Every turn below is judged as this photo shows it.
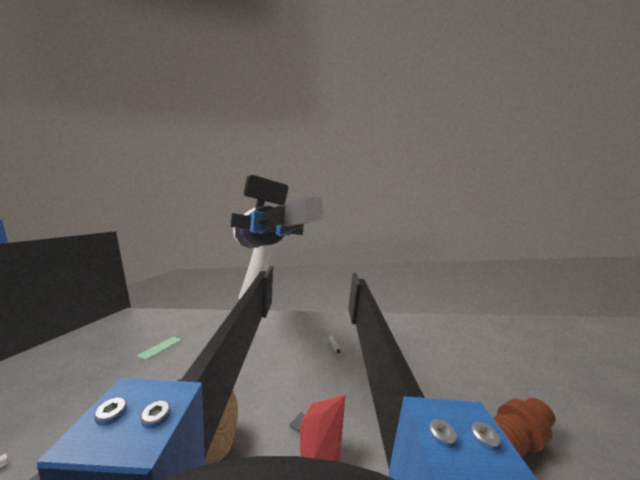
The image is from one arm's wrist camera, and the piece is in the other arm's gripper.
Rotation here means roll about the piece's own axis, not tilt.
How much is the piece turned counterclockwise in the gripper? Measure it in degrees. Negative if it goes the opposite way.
+11
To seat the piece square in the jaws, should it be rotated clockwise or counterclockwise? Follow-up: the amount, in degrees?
clockwise, 11°
